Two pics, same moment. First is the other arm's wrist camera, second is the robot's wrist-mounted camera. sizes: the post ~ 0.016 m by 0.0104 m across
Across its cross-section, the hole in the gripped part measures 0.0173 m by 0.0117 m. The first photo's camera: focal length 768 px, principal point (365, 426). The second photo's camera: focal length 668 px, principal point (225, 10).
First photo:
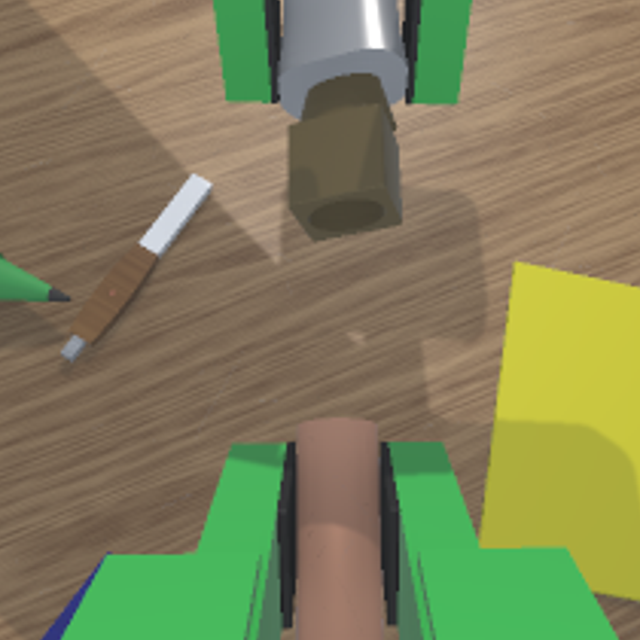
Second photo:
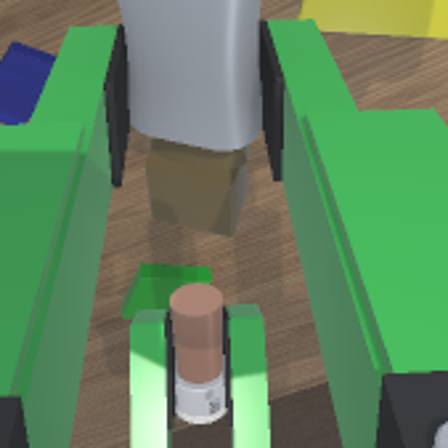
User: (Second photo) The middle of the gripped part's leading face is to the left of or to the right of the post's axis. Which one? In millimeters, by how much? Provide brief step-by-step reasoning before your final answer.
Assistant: Leading end at (200, 202), post at (196, 299)
Gap along the axis ≈ 47.6 mm
Pushed straight on, it lands at (204, 299)
Its miss has a component of 8.2 px right
Scale that way ≈ 3.32 px/mm
Offset = 8.2 / 3.32 = 2.5 mm
Answer: Right, 2.5 mm
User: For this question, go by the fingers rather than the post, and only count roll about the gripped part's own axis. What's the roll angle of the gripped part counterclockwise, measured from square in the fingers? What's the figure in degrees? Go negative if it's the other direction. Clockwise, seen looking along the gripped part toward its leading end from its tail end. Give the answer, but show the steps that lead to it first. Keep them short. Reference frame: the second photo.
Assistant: Across its leading end, its midline runs from (161, 192) to (241, 211)
Square in the fingers, that would run from (158, 204) to (242, 199)
So it's rolled about 19° clockwise
Answer: -19
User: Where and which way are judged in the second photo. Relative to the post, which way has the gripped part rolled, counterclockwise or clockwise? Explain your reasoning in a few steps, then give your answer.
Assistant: Across its leading end, its midline runs from (161, 192) to (241, 211)
Matched to the post, that would run from (158, 204) to (242, 199)
So it's rolled about 19° clockwise
Answer: Clockwise
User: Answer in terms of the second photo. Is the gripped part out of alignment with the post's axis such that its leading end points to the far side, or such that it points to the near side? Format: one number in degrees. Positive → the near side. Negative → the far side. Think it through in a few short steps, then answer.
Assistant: Leading end at (200, 202)
50 mm back along its center line: (192, 57)
If it were straight, that would be at (194, 57)
The difference has a component of 0.1 px to the far side
At about 3.19 px/mm, that's 0.1 / 3.19 = 0.0 mm
Its tail end leans asin(0.0 / 50) = 0° that way
Answer: 0
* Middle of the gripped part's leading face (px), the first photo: (346, 215)
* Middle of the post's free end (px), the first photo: (337, 426)
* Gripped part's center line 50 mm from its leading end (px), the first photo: (341, 30)
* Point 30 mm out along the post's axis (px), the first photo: (335, 289)
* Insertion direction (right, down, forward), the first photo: [0.02, 0.96, -0.29]
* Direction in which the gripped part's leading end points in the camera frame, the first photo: [0.03, 0.96, -0.29]
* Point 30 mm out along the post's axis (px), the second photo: (193, 242)
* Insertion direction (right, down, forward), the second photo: [0.00, 0.79, 0.62]
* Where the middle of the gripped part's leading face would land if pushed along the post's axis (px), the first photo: (350, 425)
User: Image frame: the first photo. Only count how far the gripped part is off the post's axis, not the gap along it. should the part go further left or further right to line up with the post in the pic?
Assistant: further left
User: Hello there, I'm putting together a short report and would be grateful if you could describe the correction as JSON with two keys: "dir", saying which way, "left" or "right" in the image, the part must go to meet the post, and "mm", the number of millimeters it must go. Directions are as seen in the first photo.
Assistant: {"dir": "left", "mm": 2.5}
